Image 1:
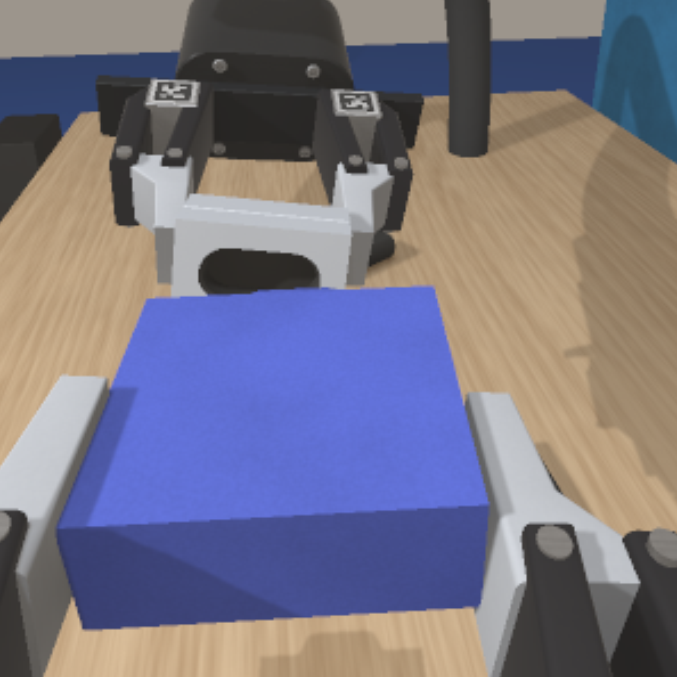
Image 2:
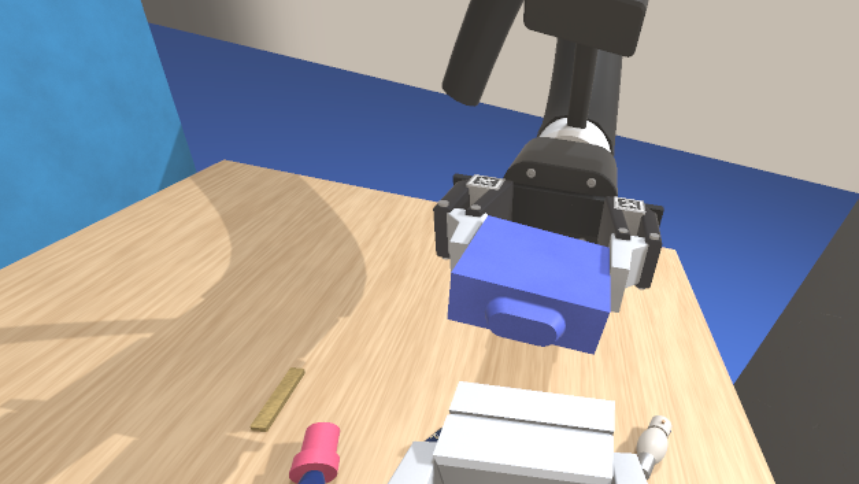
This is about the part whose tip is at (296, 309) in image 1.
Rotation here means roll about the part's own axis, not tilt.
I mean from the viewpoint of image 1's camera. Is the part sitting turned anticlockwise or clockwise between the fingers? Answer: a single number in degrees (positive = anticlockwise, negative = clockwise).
7

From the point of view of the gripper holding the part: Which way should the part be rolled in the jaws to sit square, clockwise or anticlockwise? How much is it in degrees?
Clockwise, 7°

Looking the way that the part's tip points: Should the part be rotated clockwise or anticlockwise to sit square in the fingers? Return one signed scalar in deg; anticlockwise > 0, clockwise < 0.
-7

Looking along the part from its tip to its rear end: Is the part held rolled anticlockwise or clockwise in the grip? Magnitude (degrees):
Clockwise, 7°
